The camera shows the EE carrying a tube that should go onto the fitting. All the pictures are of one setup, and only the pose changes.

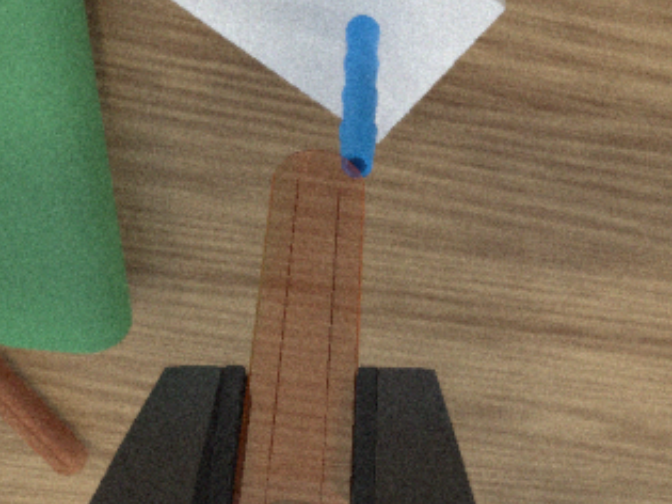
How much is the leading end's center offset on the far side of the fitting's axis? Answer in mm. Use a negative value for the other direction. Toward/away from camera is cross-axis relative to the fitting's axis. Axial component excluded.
+1.6
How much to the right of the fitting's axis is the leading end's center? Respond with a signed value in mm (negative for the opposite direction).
-3.8
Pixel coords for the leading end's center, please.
(318, 186)
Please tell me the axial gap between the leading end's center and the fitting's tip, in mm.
1.9 mm

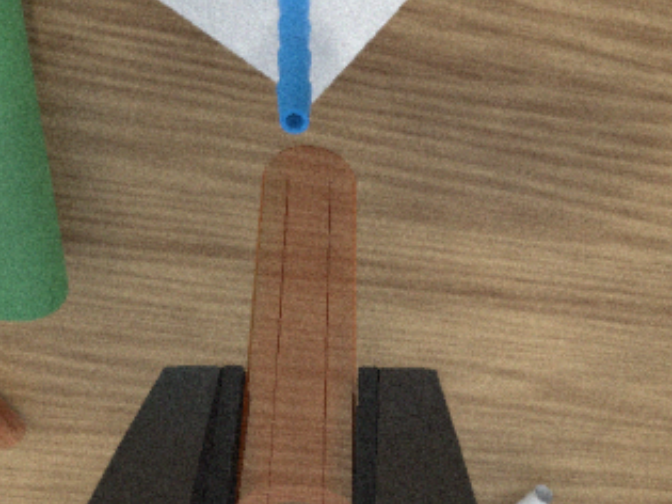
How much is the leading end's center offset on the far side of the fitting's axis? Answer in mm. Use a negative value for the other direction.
-1.3
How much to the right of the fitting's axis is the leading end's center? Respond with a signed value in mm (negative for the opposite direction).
+1.6
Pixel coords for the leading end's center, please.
(309, 182)
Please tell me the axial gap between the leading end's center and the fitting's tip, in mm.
11.7 mm

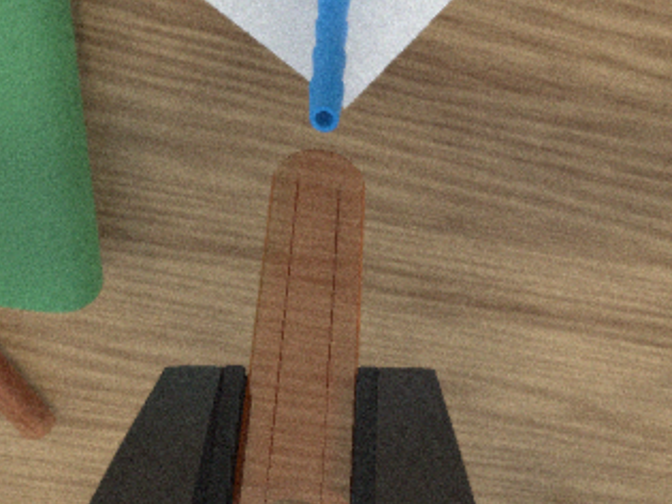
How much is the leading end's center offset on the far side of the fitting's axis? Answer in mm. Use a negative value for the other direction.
0.0
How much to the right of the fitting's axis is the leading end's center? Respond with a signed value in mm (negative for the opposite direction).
0.0
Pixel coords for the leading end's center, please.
(318, 186)
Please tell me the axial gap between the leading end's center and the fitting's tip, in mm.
11.4 mm

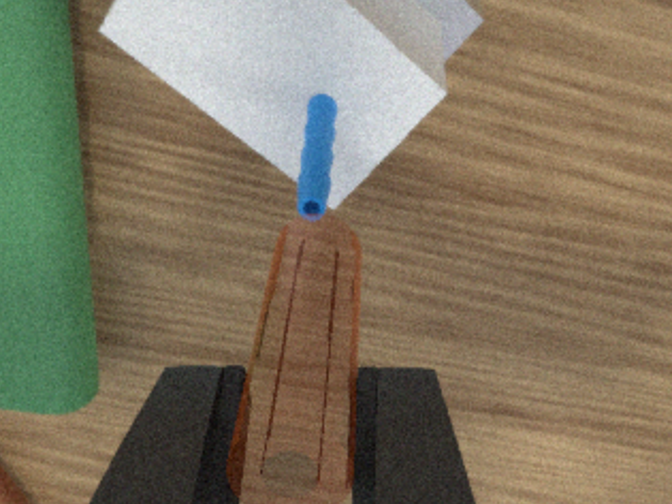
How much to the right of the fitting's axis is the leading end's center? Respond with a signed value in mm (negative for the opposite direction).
+1.3
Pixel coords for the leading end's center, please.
(318, 254)
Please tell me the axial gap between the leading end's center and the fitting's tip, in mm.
9.1 mm

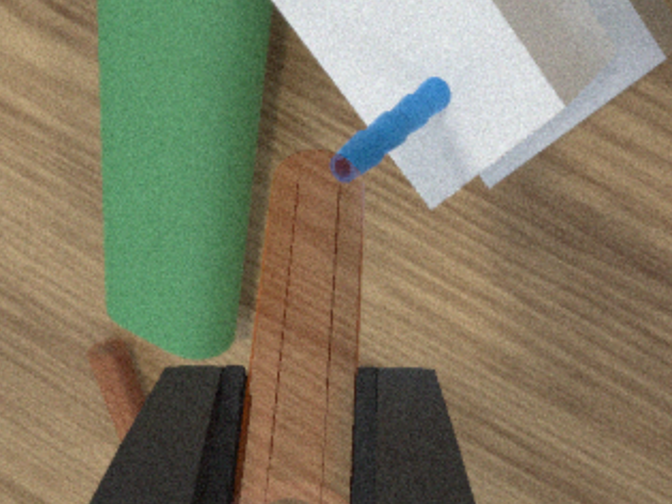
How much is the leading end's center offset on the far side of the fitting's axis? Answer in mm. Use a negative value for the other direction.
-0.1
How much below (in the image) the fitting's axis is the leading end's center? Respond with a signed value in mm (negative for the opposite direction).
0.0
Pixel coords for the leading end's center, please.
(318, 186)
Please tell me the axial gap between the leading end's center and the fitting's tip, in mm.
5.3 mm

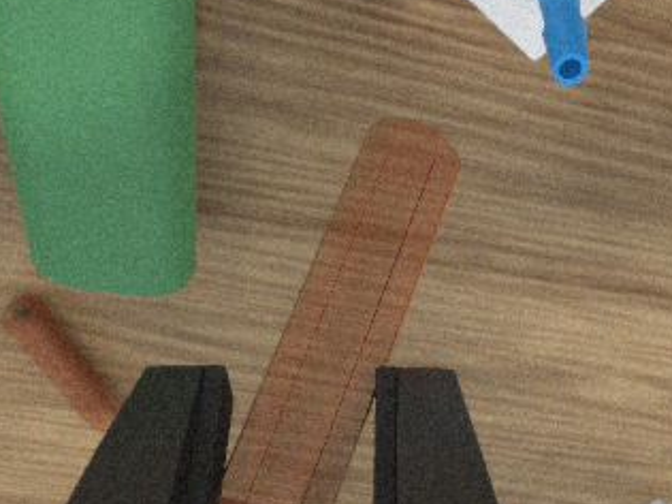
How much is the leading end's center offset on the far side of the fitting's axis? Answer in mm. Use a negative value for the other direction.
+5.4
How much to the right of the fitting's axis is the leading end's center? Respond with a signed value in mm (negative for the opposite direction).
-15.4
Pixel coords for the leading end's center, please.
(413, 152)
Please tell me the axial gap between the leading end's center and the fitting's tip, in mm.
2.1 mm

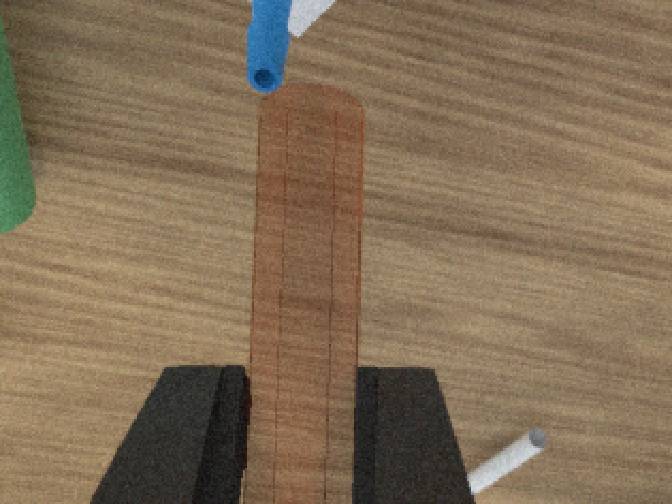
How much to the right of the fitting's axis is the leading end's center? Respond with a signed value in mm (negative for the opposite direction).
+4.7
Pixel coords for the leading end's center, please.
(312, 110)
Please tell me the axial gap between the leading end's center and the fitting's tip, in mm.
3.9 mm

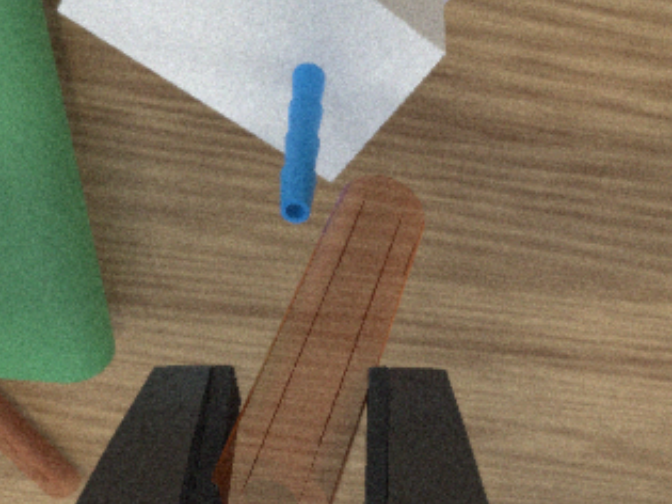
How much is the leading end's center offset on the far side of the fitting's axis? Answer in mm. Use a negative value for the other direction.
-1.6
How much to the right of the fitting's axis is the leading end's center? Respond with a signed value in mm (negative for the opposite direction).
+9.3
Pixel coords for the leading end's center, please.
(380, 214)
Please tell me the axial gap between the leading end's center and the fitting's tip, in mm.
1.2 mm
